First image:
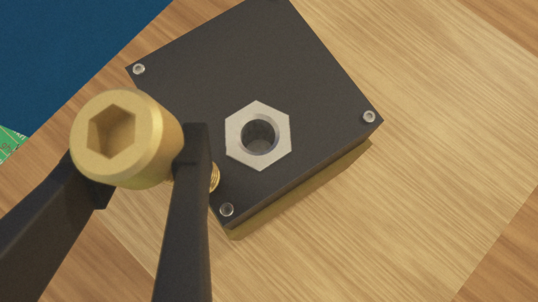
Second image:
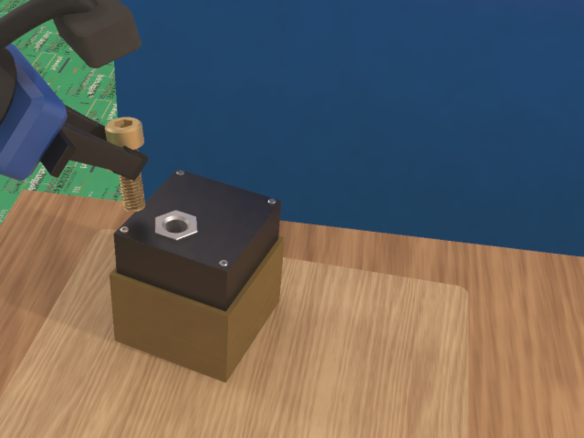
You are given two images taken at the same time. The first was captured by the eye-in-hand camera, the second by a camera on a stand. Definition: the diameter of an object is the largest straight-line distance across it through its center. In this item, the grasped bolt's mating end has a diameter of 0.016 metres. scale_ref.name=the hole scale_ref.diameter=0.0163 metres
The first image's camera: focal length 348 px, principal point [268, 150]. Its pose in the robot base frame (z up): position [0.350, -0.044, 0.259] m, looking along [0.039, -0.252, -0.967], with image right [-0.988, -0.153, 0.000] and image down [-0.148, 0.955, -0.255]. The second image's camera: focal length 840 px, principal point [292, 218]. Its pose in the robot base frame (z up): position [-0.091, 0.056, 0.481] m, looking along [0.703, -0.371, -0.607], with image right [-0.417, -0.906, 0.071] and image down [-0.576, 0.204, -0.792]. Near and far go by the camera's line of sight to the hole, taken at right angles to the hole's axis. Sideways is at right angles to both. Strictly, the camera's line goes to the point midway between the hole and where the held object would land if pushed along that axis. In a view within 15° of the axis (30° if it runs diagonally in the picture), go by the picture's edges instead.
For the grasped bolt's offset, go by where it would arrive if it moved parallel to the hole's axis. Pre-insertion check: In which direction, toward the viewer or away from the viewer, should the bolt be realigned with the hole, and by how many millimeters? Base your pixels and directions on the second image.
Toward the viewer, 12 mm
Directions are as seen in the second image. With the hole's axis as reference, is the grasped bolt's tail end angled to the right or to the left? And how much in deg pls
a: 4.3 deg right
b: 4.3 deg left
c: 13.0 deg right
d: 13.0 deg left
b
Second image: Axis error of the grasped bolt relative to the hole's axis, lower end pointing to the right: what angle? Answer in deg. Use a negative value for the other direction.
4.3
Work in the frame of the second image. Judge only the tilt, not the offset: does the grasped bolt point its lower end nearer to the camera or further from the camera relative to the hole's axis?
Nearer
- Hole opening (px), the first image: [257, 134]
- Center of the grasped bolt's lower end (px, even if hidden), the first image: [202, 177]
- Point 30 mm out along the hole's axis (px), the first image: [255, 110]
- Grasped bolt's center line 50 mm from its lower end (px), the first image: [142, 146]
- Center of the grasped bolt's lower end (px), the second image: [134, 207]
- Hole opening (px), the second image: [176, 224]
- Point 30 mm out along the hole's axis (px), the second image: [175, 190]
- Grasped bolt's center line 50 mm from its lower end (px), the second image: [125, 143]
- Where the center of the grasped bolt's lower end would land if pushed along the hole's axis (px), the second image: [134, 215]
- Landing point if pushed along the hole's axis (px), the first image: [205, 180]
